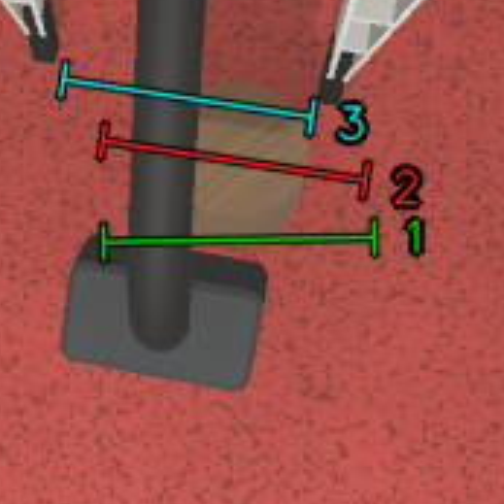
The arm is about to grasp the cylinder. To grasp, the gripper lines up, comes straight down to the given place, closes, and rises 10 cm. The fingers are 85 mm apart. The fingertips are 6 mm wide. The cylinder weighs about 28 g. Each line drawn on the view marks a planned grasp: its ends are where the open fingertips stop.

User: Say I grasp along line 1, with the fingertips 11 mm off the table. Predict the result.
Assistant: It slips out as the fingers close.
